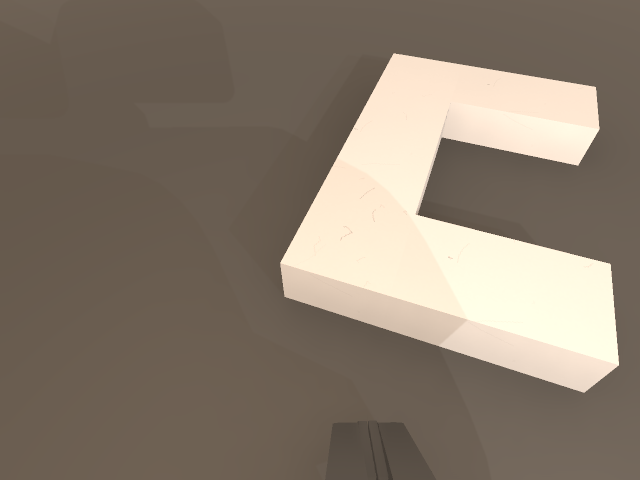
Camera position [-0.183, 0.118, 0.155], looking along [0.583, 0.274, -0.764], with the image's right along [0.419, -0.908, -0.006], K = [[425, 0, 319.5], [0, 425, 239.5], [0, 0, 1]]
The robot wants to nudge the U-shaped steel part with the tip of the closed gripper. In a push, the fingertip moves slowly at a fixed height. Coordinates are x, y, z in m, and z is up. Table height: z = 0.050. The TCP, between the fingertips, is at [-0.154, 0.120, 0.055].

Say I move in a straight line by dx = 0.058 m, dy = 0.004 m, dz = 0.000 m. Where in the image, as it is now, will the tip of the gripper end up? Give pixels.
[422, 245]

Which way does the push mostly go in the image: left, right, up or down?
up

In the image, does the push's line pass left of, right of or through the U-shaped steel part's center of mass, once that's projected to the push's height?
Through it

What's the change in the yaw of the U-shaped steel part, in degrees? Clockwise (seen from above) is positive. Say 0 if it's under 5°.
0
